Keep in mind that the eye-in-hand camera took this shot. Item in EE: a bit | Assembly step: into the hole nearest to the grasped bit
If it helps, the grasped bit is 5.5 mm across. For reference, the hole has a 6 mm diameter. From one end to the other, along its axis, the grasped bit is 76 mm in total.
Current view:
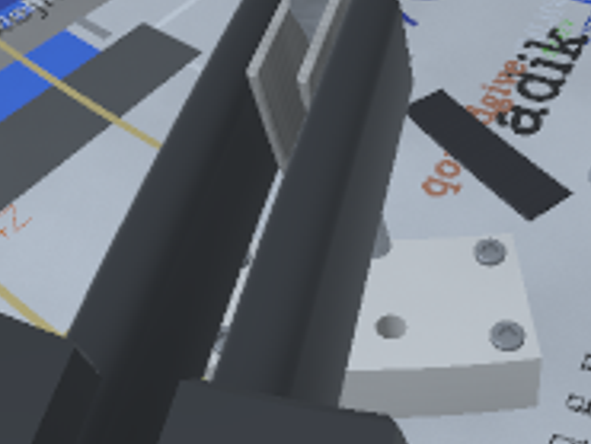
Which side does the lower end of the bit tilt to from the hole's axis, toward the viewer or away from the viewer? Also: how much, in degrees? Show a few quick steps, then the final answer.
If it were straight, the bit would be seen about 38° from end-on
It's seen about 35° from end-on
Its top leans 38 - 35 = 3° toward the viewer, so its lower end points away from the viewer
So: away, 3 degrees
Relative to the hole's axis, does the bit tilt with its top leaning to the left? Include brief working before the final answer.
Lower end at (375, 247)
50 mm back along its center line: (317, 40)
If it were straight, that would be at (352, 26)
The difference has a component of 34.9 px to the left
At about 7.32 px/mm, that's 34.9 / 7.32 = 4.8 mm
Its top leans asin(4.8 / 50) = 6° that way, so its lower end points to the right
So: yes
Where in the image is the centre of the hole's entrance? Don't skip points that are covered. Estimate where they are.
(391, 327)
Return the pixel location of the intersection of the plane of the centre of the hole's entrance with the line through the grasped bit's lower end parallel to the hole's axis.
(386, 321)
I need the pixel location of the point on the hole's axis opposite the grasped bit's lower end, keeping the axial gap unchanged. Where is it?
(380, 253)
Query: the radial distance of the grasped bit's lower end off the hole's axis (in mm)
1.6 mm
